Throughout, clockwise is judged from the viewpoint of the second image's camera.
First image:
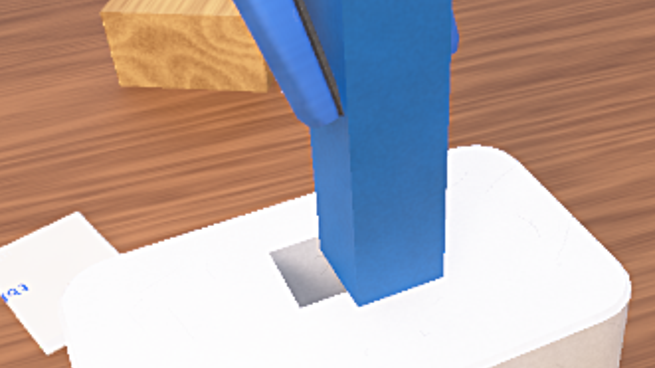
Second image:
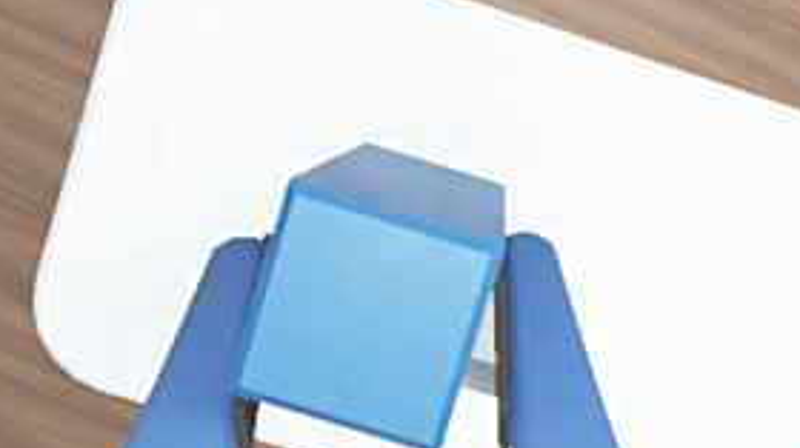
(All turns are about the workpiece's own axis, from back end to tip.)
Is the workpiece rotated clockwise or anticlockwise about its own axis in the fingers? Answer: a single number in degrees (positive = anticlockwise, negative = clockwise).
-18
